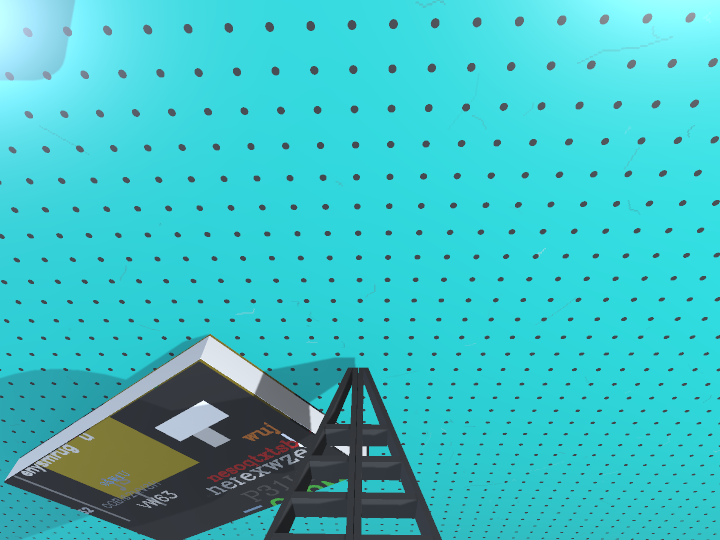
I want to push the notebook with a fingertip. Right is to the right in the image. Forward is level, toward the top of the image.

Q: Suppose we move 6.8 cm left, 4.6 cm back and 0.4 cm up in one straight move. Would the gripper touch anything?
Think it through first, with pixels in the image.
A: Path of the gripper's tip: [358, 374] to [193, 451]
Height above the table: 0.6 cm to 1.1 cm
After 2.7 cm, a finger hits the notebook at [286, 418].
Answer: Yes.

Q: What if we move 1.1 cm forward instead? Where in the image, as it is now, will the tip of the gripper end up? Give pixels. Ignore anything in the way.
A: [358, 353]

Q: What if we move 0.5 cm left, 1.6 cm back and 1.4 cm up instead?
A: [343, 434]
